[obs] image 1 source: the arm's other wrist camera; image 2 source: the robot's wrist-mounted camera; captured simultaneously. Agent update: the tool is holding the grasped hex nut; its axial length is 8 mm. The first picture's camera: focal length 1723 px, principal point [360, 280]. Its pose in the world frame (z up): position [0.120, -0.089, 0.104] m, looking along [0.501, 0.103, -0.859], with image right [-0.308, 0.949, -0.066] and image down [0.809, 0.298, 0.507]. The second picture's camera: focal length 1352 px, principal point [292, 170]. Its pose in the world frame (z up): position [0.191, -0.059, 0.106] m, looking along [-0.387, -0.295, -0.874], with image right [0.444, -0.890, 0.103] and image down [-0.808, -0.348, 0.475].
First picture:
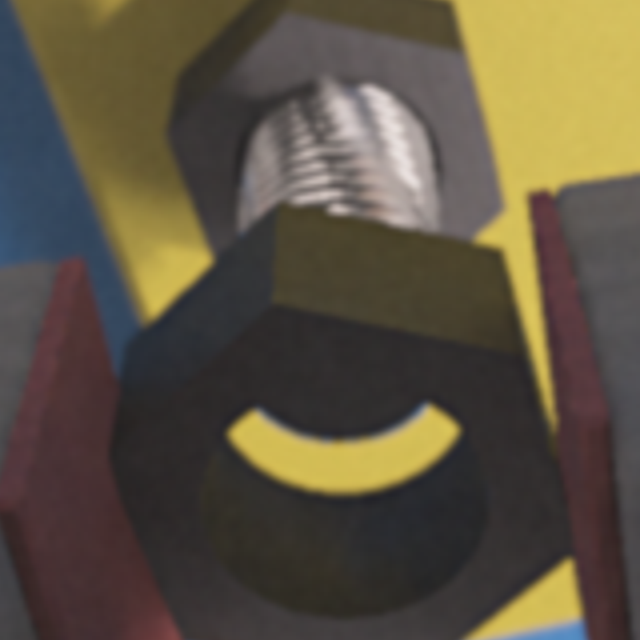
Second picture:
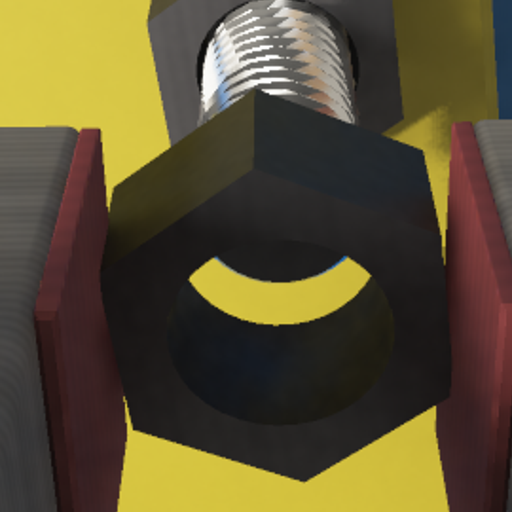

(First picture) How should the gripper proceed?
It's lined up and straight, so guide it straight on.
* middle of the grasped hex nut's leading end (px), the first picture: [343, 385]
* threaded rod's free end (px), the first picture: [341, 356]
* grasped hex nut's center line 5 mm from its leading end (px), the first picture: [344, 453]
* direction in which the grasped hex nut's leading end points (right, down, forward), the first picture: [-0.02, -0.49, 0.87]
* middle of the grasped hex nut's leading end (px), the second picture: [279, 241]
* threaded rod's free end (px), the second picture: [280, 213]
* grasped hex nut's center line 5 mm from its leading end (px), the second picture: [280, 294]
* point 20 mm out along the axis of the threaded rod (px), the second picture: [285, 460]
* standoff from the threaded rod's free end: 2.6 mm
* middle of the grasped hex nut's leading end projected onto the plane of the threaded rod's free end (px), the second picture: [278, 216]
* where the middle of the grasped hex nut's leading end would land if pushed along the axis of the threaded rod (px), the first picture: [342, 353]
